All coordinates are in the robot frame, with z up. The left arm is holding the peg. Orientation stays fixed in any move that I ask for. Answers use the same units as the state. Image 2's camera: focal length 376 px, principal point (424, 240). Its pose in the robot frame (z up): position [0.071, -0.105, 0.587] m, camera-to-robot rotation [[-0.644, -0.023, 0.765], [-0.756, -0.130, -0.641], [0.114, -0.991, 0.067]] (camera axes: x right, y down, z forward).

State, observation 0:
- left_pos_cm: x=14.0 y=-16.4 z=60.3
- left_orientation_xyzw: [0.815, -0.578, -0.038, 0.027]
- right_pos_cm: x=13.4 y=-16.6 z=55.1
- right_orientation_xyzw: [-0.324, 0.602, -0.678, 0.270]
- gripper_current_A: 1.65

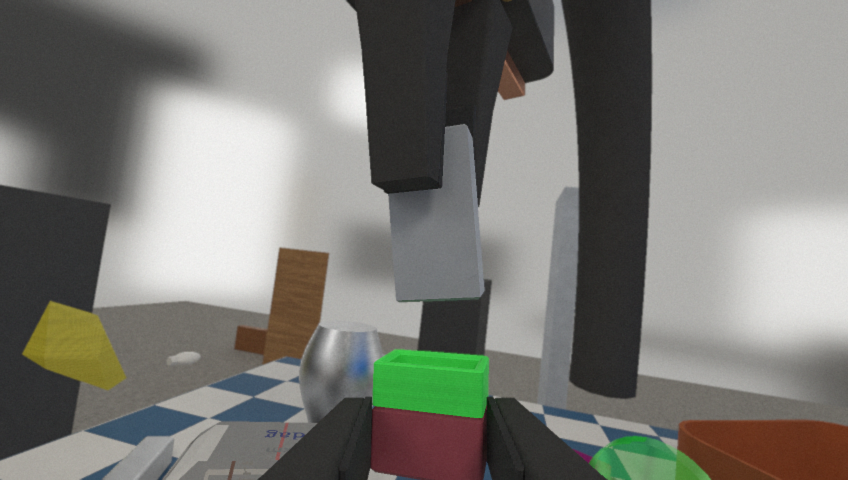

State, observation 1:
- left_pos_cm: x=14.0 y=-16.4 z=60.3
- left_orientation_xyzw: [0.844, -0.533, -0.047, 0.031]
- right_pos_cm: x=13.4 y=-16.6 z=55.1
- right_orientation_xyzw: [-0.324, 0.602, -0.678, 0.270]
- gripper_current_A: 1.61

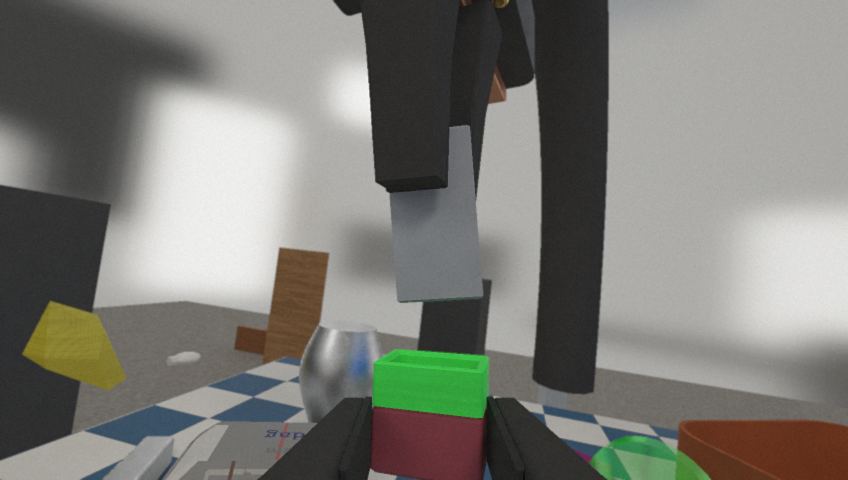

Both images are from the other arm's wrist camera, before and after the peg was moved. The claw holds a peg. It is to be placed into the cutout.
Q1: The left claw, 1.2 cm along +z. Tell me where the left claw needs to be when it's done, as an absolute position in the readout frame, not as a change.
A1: x=14.0 y=-16.4 z=61.5
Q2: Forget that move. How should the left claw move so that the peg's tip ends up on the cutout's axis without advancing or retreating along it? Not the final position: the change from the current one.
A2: x=0.0 y=0.3 z=0.0
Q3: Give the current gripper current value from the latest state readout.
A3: 1.61 A
